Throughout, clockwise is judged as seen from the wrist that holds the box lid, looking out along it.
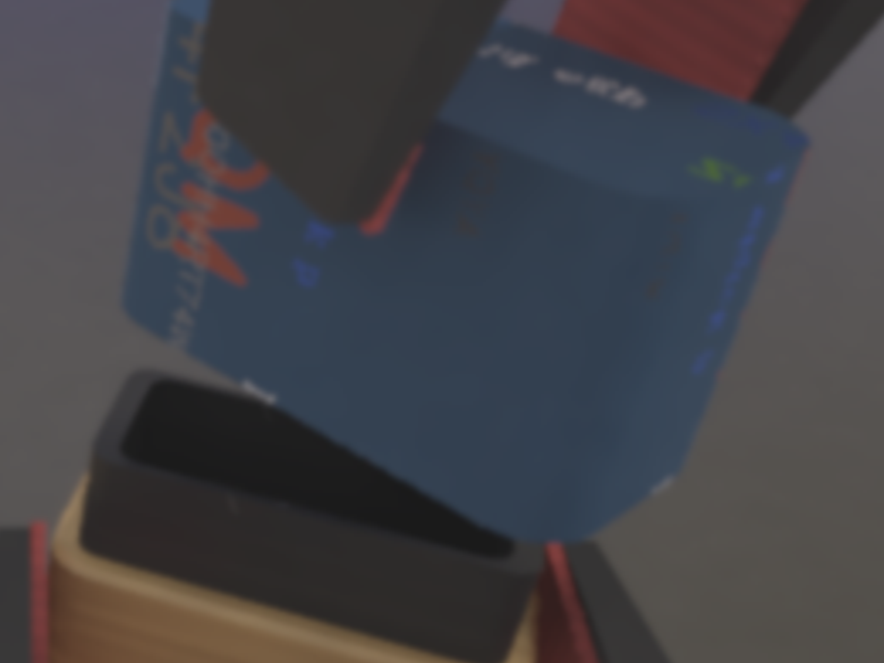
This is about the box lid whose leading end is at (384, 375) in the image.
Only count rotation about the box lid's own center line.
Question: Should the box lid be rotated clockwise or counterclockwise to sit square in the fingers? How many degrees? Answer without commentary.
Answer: 15° clockwise
